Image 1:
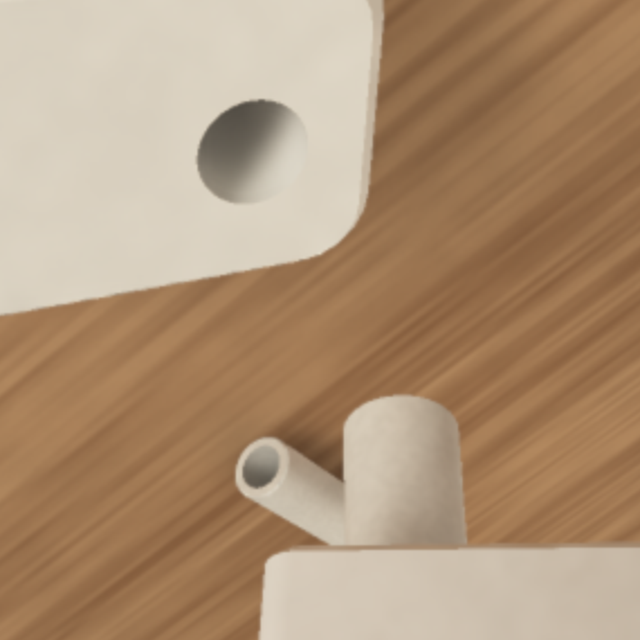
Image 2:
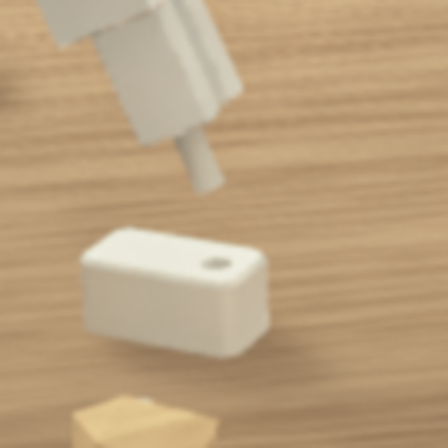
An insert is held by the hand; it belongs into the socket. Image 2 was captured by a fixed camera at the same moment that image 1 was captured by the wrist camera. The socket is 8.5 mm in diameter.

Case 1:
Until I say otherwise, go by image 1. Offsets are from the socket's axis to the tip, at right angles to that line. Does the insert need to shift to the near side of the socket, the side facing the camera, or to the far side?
near

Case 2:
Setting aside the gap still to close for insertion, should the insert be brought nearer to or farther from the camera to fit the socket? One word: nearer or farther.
nearer

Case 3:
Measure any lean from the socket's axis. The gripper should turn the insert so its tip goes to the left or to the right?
So the tip goes to the left.
